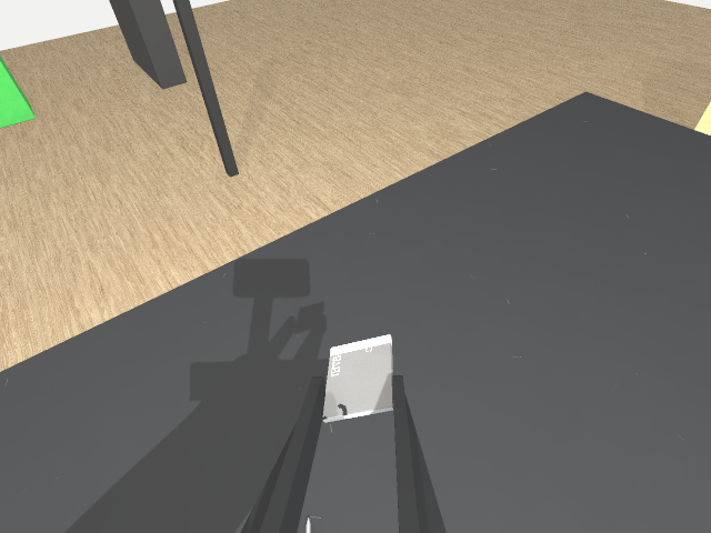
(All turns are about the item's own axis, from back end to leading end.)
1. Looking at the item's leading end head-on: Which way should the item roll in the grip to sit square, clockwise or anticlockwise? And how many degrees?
anticlockwise, 16 degrees

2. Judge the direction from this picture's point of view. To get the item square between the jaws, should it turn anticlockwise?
no

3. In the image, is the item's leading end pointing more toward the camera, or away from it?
away

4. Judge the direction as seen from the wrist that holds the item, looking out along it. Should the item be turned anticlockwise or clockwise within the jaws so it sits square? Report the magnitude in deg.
clockwise, 16 degrees

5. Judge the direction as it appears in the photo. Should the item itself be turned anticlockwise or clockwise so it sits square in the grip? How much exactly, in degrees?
clockwise, 16 degrees
